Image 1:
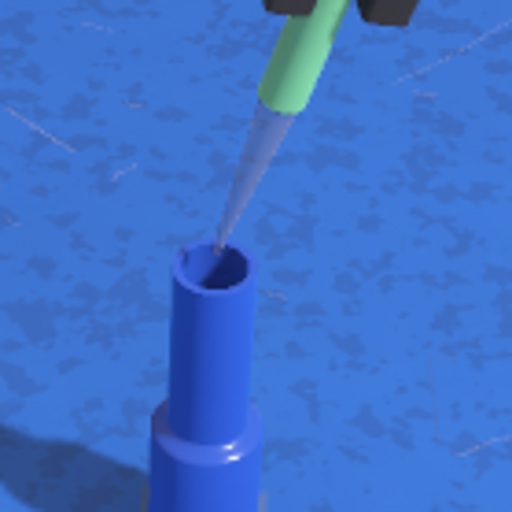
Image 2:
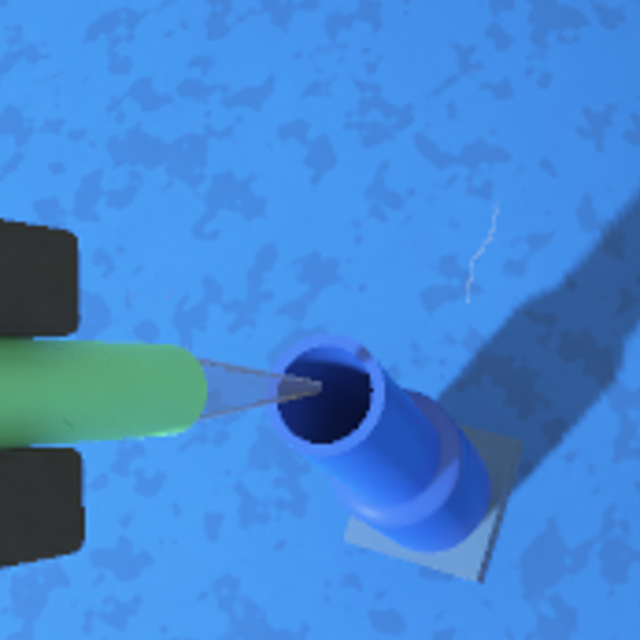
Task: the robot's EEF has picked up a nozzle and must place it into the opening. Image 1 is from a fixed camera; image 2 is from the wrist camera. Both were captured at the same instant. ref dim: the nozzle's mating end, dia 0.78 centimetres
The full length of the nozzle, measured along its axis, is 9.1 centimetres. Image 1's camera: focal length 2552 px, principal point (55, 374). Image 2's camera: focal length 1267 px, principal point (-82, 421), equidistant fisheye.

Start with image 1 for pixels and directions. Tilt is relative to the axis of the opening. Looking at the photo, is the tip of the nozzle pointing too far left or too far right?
It's pointing too far left.
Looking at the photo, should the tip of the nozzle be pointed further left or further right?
It should be pointed further right.
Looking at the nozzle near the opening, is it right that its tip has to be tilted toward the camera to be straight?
Yes
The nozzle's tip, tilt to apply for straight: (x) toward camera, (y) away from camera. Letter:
x
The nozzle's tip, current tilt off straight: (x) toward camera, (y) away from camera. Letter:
y
